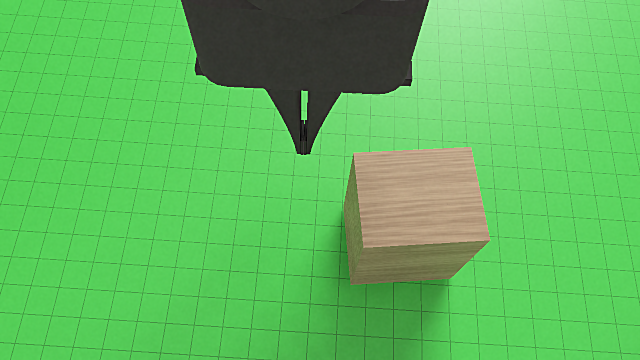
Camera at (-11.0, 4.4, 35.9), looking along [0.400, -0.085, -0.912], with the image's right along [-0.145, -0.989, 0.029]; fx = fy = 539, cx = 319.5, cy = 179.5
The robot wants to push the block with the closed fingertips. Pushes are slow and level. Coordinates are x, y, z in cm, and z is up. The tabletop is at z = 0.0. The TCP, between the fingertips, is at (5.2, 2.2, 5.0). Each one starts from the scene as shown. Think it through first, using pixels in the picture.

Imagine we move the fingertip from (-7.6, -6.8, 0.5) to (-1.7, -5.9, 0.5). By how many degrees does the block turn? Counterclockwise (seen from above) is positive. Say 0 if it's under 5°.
Center of mass: (406, 221)
Path: (468, 335) to (434, 249)
Looking along the push, its line passes 2.3 cm right of the center of mass.
Pushing on the right turns it counterclockwise.
Answer: 19

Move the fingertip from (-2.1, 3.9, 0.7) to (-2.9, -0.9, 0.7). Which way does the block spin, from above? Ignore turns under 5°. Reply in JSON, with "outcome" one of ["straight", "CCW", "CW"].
Center of mass: (406, 221)
Path: (292, 275) to (365, 276)
Looking along the push, its line passes 2.7 cm right of the center of mass.
Pushing on the right turns it counterclockwise.
Answer: {"outcome": "CCW"}

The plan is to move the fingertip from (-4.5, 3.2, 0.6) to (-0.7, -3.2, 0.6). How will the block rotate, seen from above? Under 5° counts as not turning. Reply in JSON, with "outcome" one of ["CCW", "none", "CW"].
Center of mass: (406, 221)
Path: (307, 310) to (393, 241)
The line of the push goes through the center of mass.
The fingertip meets that side 35° from head-on, so it slides along it, and the force ends up right of the center of mass.
That turns it counterclockwise.
Answer: {"outcome": "CCW"}

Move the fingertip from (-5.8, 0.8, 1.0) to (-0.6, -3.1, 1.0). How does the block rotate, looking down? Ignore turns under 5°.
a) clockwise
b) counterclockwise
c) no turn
Center of mass: (406, 221)
Path: (348, 324) to (391, 238)
Looking along the push, its line passes 0.3 cm left of the center of mass.
The fingertip meets that side 32° from head-on, so it slides along it, and the force ends up left of the center of mass.
That turns it clockwise.
Answer: a

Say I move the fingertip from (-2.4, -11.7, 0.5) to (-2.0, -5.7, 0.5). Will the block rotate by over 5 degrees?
Center of mass: (406, 221)
Path: (518, 249) to (431, 254)
Looking along the push, its line passes 1.2 cm left of the center of mass.
Pushing on the left turns it clockwise.
Answer: Yes.
